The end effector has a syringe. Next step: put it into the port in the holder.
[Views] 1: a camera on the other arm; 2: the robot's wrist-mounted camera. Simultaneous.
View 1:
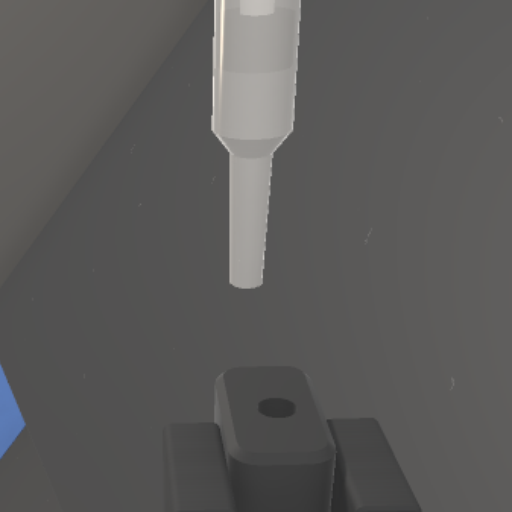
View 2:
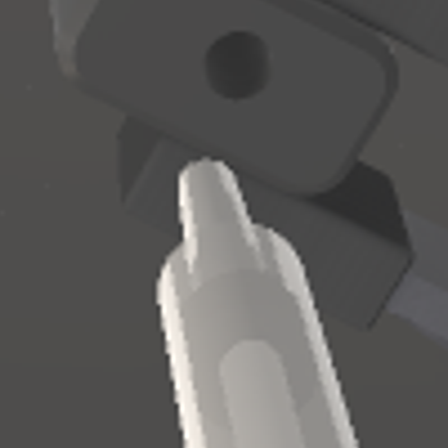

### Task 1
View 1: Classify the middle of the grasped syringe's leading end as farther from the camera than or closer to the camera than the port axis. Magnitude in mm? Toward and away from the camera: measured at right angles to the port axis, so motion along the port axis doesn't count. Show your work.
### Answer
View 1: tip at (246, 282), port at (276, 407)
View 2: tip at (206, 186), port at (238, 65)
Let g be the gap along the axis, d the offset away from view 1's camera, and s the offset to the right in view 1
s ≈ -5.1 mm
In view 1 it looks 16.8 mm out along the axis: 0.86 g + 0.51 d + 0.01 s = 16.8
In view 2 it looks 7.9 mm out along the axis: 0.32 g - 0.77 d - 0.55 s = 7.9
Solving: g = 18.9 mm, d = 1.2 mm
Final answer: farther, 1.2 mm
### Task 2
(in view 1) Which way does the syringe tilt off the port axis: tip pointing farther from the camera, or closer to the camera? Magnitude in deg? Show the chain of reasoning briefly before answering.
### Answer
If it were straight, the syringe would be seen about 67° from end-on
It's seen about 67° from end-on
Its tail end leans 67 - 67 = 0°
Final answer: 0°
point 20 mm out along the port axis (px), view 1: (284, 279)
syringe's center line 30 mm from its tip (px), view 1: (255, 52)
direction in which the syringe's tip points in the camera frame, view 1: [0.05, 0.86, 0.51]
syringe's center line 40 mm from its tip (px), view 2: (259, 402)
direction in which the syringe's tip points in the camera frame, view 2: [0.03, -0.45, 0.89]
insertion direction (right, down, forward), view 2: [0.03, -0.45, 0.89]
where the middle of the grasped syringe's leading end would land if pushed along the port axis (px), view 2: (187, 107)
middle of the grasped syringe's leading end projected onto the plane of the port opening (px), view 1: (241, 401)
